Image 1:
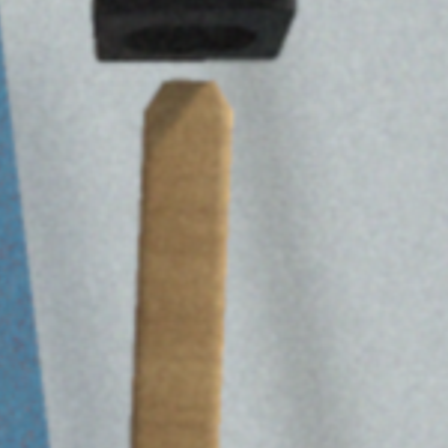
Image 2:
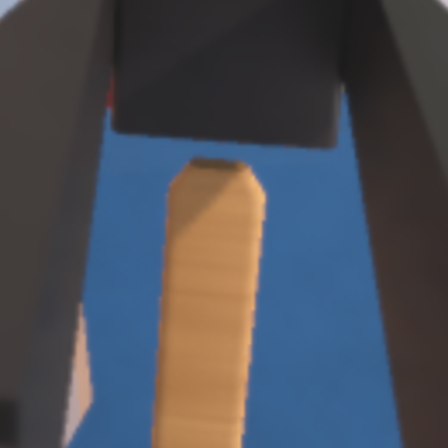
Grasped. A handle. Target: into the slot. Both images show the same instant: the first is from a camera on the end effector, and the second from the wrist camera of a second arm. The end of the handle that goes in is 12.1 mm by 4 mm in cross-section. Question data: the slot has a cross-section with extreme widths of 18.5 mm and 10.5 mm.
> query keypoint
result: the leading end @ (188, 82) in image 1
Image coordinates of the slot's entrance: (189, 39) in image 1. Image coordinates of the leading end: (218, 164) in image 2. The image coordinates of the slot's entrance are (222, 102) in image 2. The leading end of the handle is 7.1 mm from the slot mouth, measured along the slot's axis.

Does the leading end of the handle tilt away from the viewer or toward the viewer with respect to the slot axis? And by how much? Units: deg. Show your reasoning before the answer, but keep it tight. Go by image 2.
Leading end at (218, 164)
30 mm back along its center line: (202, 358)
If it were straight, that would be at (205, 358)
The difference has a component of 0.4 px toward the viewer
At about 5.46 px/mm, that's 0.4 / 5.46 = 0.1 mm
Its tail end leans asin(0.1 / 30) = 0° that way
So: 0 deg
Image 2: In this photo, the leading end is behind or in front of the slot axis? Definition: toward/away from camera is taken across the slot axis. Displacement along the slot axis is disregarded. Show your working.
Image 2: leading end at (218, 164), slot at (222, 102)
Image 1: leading end at (188, 82), slot at (189, 39)
Let g be the gap along the axis, d the offset away from image 2's camera, and s the offset to the right in image 2
s ≈ 0.1 mm
In image 2 it looks 7.6 mm out along the axis: 0.86 g - 0.52 d = 7.6
In image 1 it looks 5.6 mm out along the axis: 0.94 g + 0.35 d = 5.6
Solving: g = 7.1 mm, d = -2.9 mm
So: in front
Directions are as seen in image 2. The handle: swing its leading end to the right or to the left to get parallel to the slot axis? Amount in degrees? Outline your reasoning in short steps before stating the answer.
Leading end at (218, 164)
30 mm back along its center line: (202, 358)
If it were straight, that would be at (205, 358)
The difference has a component of 2.7 px to the left
At about 7.63 px/mm, that's 2.7 / 7.63 = 0.4 mm
Its tail end leans asin(0.4 / 30) = 1° that way, so its leading end points to the right
So: left, 1 deg
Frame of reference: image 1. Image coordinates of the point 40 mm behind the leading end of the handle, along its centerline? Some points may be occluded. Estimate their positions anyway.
(177, 374)
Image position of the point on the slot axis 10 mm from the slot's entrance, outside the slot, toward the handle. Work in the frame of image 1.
(187, 110)
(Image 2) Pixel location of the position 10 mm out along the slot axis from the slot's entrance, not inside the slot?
(217, 170)
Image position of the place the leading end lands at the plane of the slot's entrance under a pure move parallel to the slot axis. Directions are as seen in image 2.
(222, 115)
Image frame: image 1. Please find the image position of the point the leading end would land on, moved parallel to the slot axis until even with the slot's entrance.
(190, 31)
